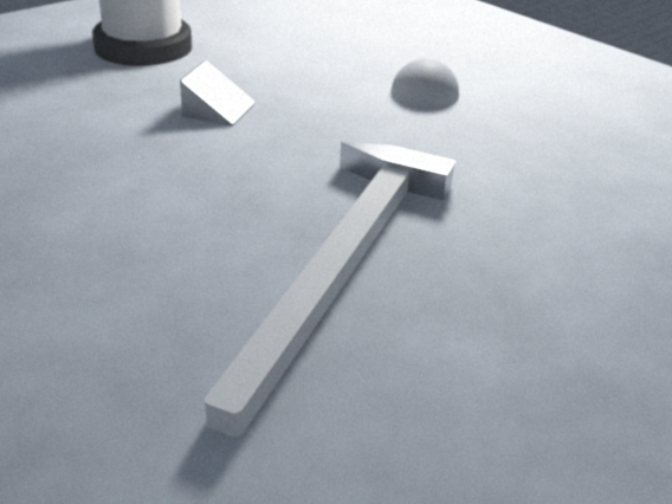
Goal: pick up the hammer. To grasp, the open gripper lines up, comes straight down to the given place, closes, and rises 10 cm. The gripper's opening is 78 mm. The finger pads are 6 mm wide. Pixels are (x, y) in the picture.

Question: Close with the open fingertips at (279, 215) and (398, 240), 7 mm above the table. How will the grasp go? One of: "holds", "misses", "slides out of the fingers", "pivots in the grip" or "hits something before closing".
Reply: pivots in the grip
